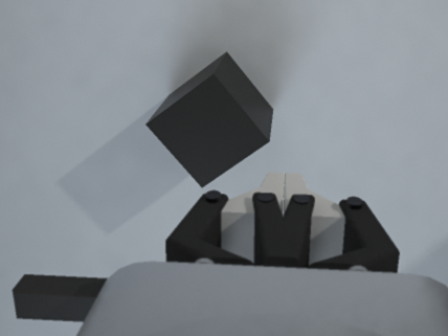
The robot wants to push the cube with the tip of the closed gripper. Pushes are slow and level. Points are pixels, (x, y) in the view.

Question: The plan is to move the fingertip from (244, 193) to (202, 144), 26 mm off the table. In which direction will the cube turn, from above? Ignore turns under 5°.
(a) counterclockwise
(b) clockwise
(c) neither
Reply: b
